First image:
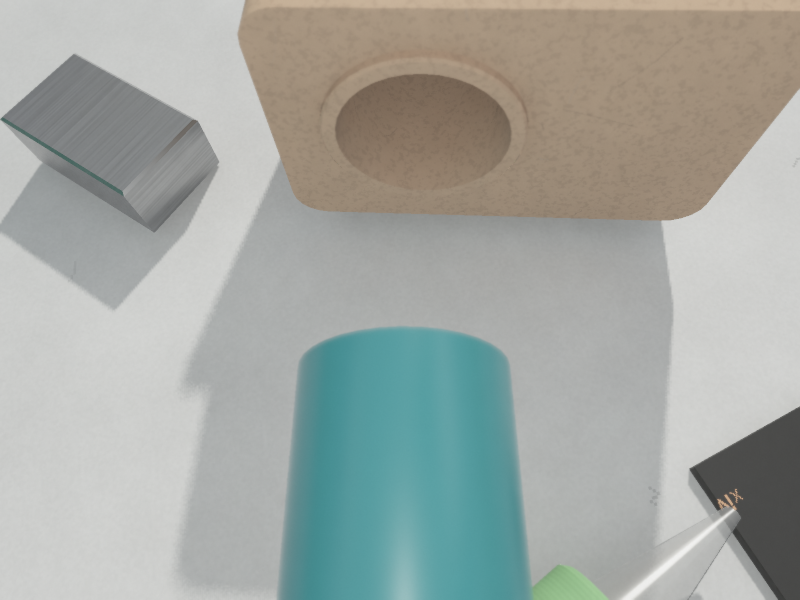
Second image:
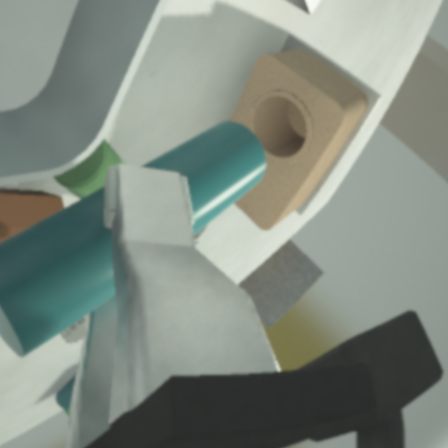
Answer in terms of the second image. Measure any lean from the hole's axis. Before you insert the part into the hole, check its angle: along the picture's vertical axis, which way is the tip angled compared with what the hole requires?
Up
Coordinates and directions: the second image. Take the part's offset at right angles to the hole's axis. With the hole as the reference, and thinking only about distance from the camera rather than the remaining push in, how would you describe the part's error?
Closer to the camera than the target
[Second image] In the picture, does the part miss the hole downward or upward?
It misses downward in the picture.
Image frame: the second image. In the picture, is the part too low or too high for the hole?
It's too low in the picture.
